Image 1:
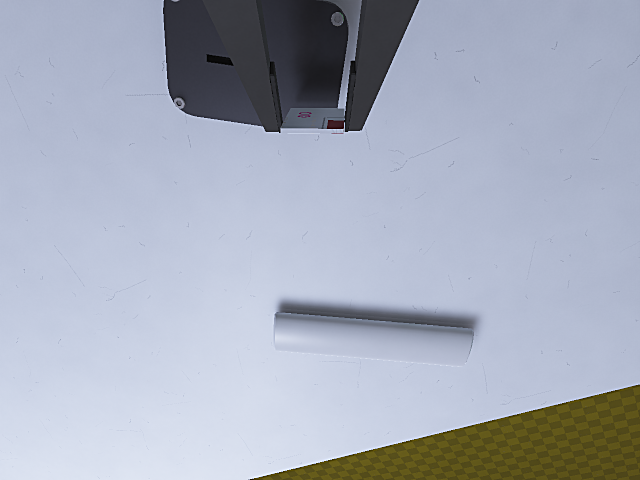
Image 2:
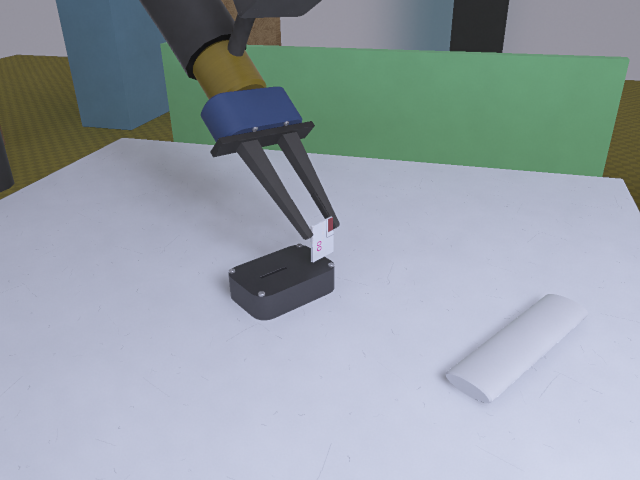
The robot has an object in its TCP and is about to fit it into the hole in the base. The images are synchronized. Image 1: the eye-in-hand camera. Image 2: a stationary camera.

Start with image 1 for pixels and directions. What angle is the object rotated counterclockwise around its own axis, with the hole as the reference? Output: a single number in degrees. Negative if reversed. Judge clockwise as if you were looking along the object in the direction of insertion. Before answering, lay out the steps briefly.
Across its leading end, its midline runs from [290, 110] to [344, 110]
Matched to the hole, that would run from [291, 106] to [344, 114]
So it's rolled about 8° counterclockwise
Final answer: +8
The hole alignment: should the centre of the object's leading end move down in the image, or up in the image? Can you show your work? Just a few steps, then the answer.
Leading end at [317, 110], hole at [234, 62]
Gap along the axis ≈ 6.4 mm
Pushed straight in, it lands at [318, 107]
Its miss has a component of 43.8 px down in the image
Scale that way ≈ 2.35 px/mm
Offset = 43.8 / 2.35 = 18.6 mm
Final answer: up
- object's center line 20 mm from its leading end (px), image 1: [314, 122]
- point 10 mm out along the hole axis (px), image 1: [228, 65]
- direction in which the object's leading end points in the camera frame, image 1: [0.06, -0.51, 0.85]
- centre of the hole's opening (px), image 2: [273, 272]
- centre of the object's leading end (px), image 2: [322, 256]
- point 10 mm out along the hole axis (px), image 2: [273, 261]
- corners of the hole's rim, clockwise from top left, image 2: [259, 276], [285, 266], [287, 268], [261, 278]
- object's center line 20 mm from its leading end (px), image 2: [322, 234]
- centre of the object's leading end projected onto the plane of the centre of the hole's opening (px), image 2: [322, 263]
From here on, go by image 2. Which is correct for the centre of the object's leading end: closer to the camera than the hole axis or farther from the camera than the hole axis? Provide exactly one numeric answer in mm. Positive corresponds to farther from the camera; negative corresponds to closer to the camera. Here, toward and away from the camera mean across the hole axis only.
+11.5
